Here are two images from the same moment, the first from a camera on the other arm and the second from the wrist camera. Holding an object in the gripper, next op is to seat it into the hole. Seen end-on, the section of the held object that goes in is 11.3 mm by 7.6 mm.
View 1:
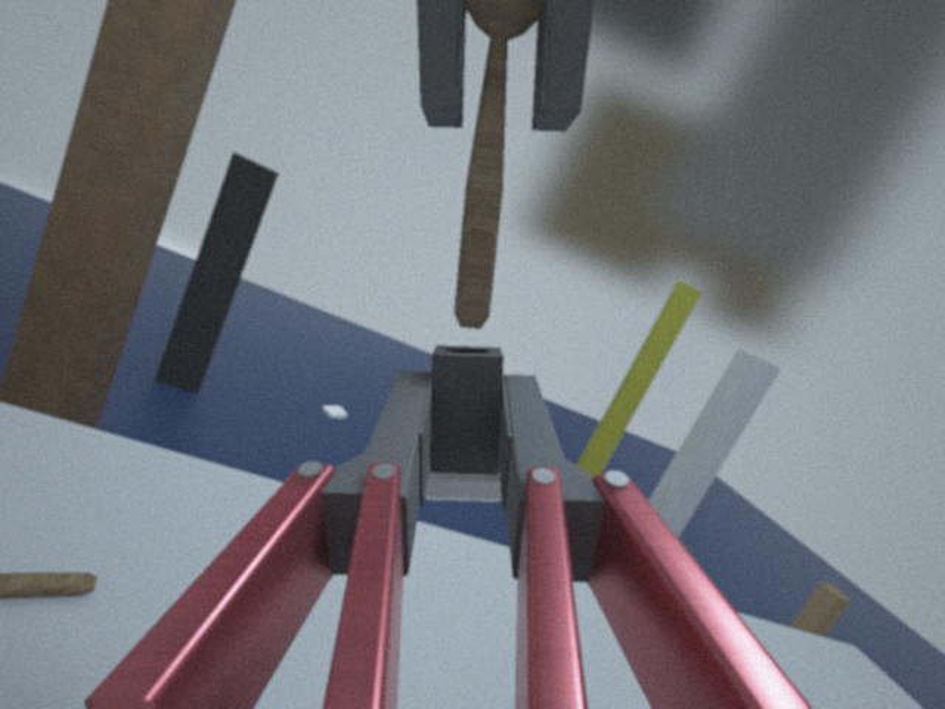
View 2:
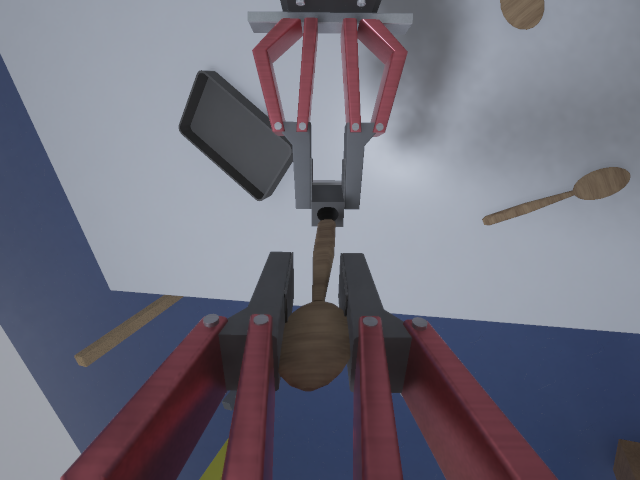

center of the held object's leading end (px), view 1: (470, 327)
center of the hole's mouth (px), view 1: (468, 350)
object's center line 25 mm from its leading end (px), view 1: (478, 244)
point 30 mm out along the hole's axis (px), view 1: (471, 249)
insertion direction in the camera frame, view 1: [-0.03, 0.98, 0.18]
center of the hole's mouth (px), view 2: (327, 214)
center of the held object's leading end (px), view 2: (327, 222)
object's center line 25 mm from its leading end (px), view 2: (325, 240)
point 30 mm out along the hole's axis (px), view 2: (328, 234)
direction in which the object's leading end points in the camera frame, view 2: [0.06, -0.45, 0.89]
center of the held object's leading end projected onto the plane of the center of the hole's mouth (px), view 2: (326, 218)
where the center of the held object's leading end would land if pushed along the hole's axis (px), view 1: (469, 349)
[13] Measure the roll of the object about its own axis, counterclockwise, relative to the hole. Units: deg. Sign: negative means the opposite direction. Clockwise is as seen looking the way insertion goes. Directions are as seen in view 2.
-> 8.6
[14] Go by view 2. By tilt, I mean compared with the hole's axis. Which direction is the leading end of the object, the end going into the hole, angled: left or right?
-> right
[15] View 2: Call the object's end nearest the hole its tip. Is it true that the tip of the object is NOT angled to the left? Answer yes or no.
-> yes
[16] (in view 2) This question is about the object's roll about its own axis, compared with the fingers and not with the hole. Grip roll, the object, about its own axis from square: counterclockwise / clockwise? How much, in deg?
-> 9.2° counterclockwise
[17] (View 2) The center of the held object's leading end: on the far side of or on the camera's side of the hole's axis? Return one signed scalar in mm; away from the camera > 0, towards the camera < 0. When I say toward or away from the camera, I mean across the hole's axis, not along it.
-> 2.8
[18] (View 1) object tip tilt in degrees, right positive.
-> -3.7
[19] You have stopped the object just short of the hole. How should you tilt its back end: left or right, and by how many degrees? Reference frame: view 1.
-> Left, 3.7°
